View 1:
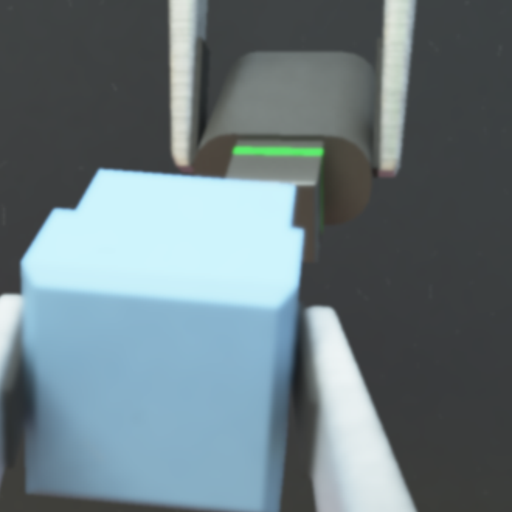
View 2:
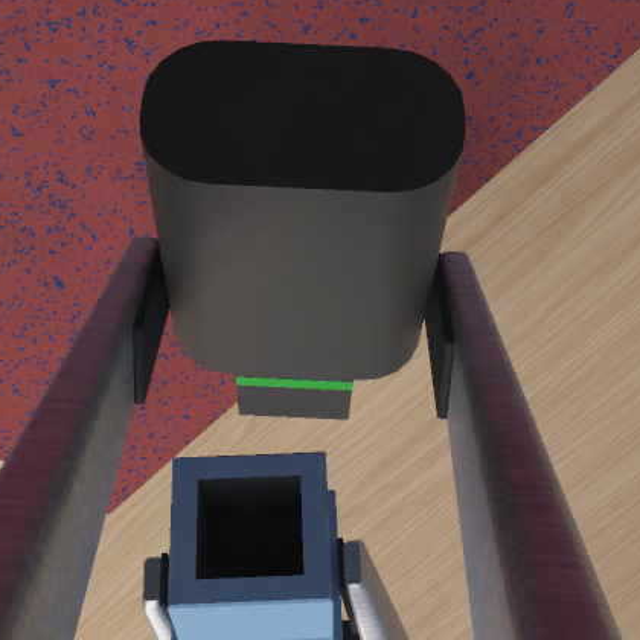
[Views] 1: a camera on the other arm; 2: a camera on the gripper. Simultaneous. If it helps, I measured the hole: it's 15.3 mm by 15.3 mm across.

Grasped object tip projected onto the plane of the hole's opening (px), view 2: (302, 481)
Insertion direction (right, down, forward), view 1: [-0.11, 0.41, -0.91]
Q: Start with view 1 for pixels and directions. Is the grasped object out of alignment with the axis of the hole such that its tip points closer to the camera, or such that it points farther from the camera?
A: Farther
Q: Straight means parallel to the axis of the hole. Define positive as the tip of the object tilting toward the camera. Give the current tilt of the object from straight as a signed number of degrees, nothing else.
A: -5.7
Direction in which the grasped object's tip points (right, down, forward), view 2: [-0.02, 0.49, 0.87]
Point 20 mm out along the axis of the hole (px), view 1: (210, 207)
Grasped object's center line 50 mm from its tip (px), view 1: (299, 99)
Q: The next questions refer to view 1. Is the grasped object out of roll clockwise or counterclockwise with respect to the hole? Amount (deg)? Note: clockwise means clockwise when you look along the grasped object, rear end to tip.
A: Clockwise, 4.4°
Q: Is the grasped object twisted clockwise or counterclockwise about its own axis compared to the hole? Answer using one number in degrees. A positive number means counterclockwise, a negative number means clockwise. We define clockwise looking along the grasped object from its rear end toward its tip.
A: -4.4
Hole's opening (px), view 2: (249, 526)
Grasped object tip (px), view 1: (271, 223)
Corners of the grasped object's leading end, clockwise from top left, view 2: (248, 321), (348, 326), (345, 419), (241, 414)
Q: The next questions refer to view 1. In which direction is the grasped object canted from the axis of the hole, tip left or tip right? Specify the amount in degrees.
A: Left, 1.2°
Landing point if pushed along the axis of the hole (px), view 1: (254, 321)
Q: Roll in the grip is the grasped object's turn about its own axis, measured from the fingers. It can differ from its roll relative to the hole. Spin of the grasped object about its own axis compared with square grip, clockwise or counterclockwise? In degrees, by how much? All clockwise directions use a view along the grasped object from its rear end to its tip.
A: 0.0°
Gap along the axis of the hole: 33.1 mm
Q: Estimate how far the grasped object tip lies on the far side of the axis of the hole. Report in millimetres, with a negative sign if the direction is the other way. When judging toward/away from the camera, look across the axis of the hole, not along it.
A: +5.4
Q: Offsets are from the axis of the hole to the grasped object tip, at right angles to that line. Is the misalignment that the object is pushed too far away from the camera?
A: Yes
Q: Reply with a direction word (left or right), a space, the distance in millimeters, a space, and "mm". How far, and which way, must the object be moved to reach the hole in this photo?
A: left 8.8 mm
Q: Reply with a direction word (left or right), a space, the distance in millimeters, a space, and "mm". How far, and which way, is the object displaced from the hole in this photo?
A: right 8.8 mm
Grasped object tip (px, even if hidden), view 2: (296, 369)
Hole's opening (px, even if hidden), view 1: (193, 266)
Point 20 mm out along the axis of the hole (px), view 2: (240, 466)
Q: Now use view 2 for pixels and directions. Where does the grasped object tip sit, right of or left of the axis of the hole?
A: Right
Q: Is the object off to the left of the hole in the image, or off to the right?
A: It's off to the right.
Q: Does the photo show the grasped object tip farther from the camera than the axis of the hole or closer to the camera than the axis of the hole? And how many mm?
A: Farther, 6.1 mm
